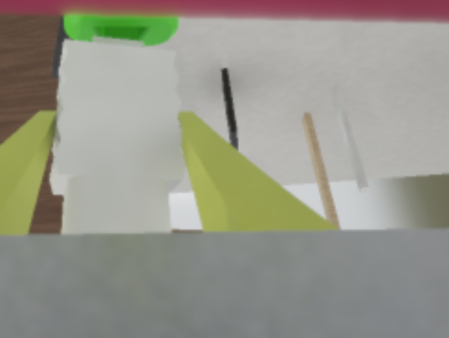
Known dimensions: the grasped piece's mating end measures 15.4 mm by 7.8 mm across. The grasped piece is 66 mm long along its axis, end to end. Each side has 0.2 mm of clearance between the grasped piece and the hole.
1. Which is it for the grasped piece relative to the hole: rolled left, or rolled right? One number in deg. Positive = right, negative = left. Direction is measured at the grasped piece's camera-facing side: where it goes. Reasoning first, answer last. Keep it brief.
Across its tip, its midline runs from (93, 43) to (138, 48)
Matched to the hole, that would run from (92, 45) to (139, 45)
So it's rolled about 10° right
Answer: 10
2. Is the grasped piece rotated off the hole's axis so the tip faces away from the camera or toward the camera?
Away
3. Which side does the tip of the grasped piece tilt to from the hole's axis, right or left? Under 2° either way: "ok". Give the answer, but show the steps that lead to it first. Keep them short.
Tip at (115, 45)
50 mm back along its center line: (115, 220)
If it were straight, that would be at (115, 222)
The difference has a component of 0.6 px left
At about 4.16 px/mm, that's 0.6 / 4.16 = 0.1 mm
Its tail end leans asin(0.1 / 50) = 0° that way
Answer: ok
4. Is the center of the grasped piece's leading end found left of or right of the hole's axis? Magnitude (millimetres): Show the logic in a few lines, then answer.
Tip at (115, 45), hole at (121, 35)
Gap along the axis ≈ 3.6 mm
Pushed straight in, it lands at (115, 35)
Its miss has a component of 5.3 px left
Scale that way ≈ 3.26 px/mm
Offset = 5.3 / 3.26 = 1.6 mm
Answer: 1.6 mm left
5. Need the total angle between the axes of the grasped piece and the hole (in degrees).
3
